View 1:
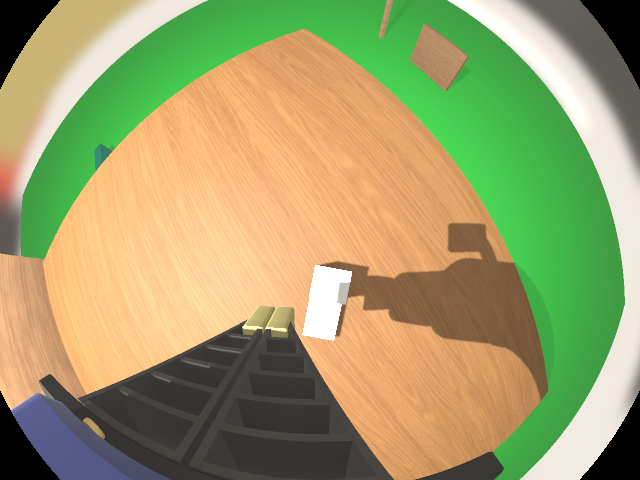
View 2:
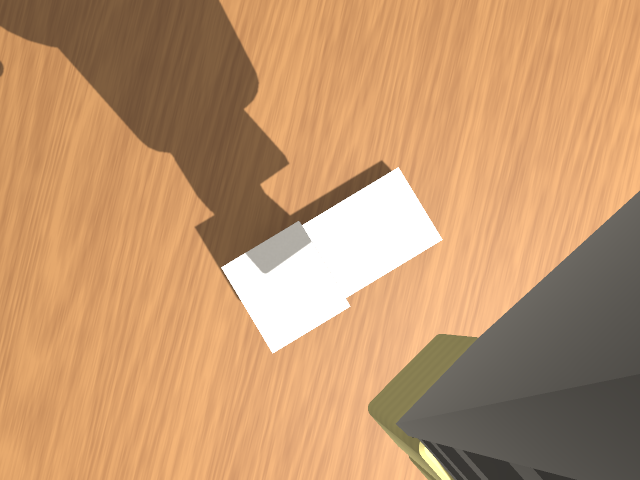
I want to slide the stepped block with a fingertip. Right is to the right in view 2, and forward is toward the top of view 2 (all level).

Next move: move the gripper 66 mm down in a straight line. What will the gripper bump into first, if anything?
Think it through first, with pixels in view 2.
Path of the gripper's tip: (442, 411) to (386, 339)
Height above the table: 123 mm to 56 mm
Nothing is in the way.
Answer: Nothing
